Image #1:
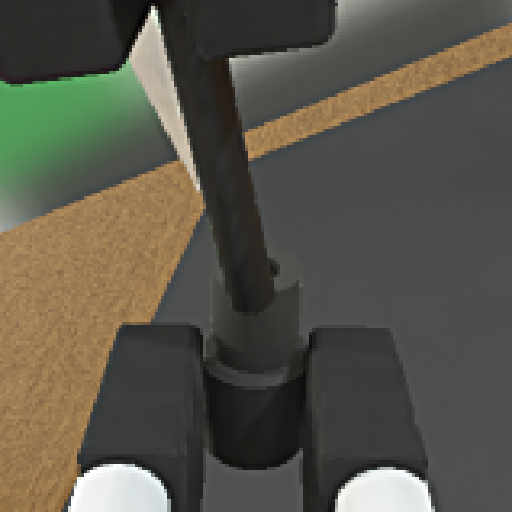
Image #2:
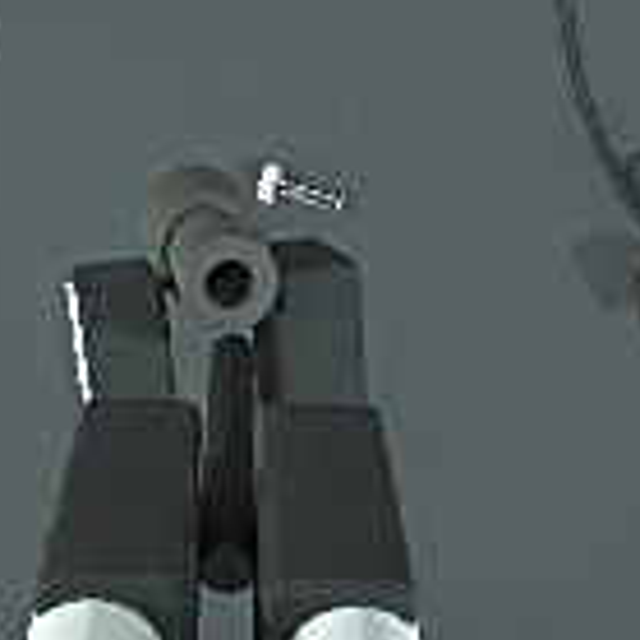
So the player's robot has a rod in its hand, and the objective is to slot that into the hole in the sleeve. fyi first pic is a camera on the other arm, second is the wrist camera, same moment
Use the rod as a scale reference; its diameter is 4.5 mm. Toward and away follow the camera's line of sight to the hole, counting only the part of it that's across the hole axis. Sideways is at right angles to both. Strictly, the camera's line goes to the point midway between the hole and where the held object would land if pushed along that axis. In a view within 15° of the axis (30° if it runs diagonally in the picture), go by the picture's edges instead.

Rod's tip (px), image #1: (252, 301)
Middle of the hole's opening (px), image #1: (256, 267)
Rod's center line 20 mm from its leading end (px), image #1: (208, 105)
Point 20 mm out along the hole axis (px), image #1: (260, 71)
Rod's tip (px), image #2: (233, 353)
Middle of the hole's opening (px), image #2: (230, 285)
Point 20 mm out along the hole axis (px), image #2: (271, 362)
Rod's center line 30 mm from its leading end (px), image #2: (228, 526)
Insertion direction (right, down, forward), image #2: [-0.19, -0.44, 0.88]
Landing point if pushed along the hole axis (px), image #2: (232, 351)
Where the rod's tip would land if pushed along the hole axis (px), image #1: (252, 306)
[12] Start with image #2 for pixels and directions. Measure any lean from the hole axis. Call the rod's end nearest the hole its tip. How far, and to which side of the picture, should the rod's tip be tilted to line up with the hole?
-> 11° to the left
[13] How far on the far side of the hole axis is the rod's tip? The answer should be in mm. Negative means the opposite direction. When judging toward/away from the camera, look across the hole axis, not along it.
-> 6.2
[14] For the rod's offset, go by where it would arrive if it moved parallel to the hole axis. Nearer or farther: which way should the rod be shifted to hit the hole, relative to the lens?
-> Nearer
